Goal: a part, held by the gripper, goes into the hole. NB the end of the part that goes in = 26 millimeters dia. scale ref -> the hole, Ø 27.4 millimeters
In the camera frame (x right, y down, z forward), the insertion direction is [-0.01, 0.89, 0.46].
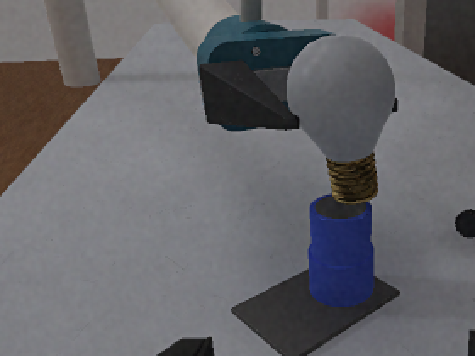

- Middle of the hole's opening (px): x=340, y=206
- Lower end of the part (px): x=355, y=193
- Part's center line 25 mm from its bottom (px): x=349, y=152
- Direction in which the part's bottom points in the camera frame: [0.11, 0.84, 0.52]
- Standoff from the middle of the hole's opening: 2.7 mm
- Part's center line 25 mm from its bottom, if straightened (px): x=355, y=150
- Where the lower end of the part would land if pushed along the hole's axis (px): x=355, y=197
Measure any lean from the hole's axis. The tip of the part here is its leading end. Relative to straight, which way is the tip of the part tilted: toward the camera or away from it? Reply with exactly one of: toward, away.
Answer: away
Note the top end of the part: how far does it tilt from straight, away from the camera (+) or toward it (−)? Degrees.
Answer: -4.2°
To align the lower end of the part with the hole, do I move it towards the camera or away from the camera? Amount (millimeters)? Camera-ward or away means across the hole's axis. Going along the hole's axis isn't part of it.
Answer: 9.8 mm towards
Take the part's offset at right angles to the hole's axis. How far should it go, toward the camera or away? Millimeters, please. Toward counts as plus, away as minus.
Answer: +9.8 mm
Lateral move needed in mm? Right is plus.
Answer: -8.0 mm
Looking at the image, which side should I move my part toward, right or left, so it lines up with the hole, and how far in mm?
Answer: Left, 8.0 mm
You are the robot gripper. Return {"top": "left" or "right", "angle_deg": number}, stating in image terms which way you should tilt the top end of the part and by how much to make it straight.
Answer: {"top": "right", "angle_deg": 7.1}
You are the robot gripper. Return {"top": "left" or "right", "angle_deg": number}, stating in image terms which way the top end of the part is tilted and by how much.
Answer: {"top": "left", "angle_deg": 7.1}
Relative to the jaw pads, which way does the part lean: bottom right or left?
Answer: Right
